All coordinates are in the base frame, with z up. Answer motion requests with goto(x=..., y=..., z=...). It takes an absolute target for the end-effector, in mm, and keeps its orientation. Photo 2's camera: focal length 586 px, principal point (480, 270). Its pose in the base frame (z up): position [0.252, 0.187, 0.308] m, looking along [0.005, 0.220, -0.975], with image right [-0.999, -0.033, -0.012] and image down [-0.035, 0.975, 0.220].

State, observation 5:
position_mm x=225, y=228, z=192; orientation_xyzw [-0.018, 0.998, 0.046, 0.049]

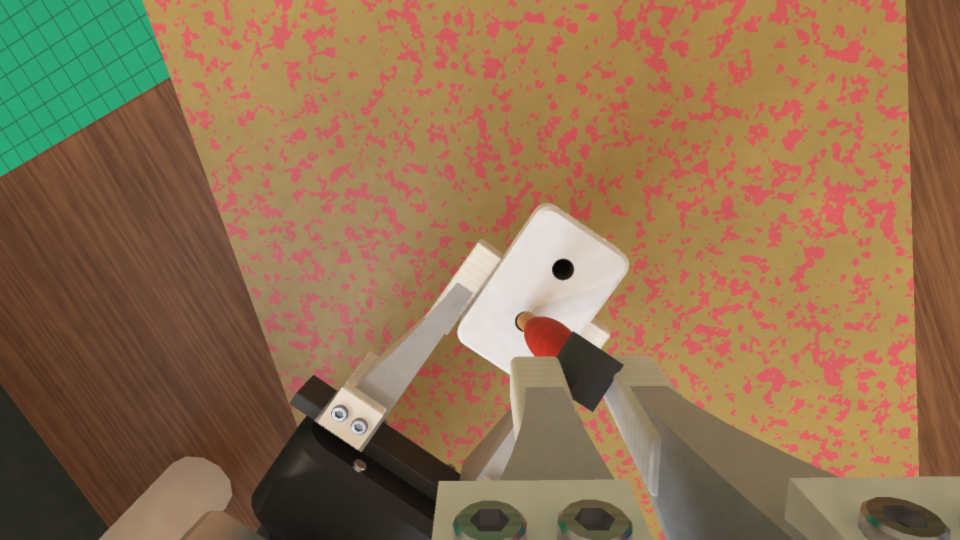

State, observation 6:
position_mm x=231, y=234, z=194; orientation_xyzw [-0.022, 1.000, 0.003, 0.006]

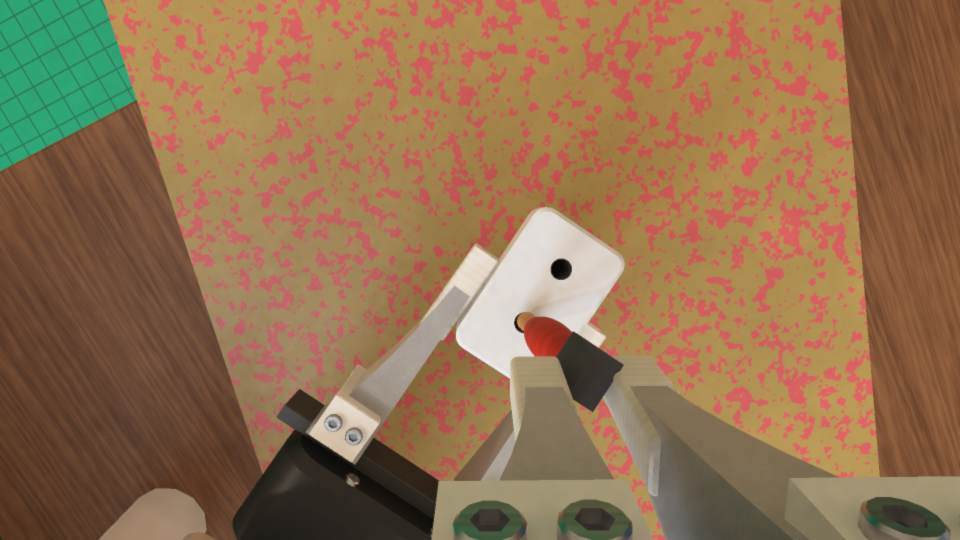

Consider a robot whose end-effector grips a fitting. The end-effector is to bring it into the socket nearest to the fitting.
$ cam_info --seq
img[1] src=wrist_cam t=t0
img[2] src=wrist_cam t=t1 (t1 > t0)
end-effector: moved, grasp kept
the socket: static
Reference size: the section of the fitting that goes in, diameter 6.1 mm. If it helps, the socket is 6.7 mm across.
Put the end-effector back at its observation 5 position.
goto(x=225, y=228, z=192)
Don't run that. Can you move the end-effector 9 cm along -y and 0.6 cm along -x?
goto(x=225, y=144, z=194)
